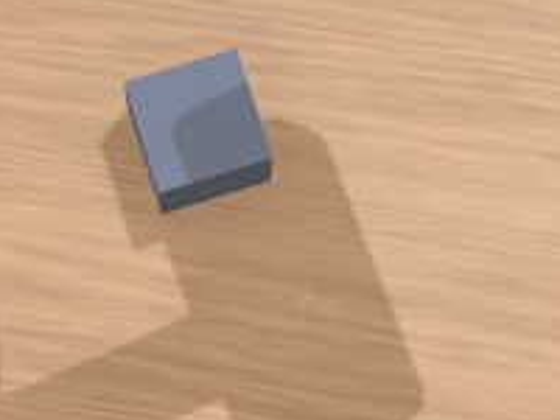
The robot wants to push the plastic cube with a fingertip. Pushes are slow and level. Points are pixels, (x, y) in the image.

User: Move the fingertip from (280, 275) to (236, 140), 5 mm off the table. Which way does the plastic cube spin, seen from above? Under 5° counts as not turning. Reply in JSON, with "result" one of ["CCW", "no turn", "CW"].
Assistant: {"result": "CCW"}
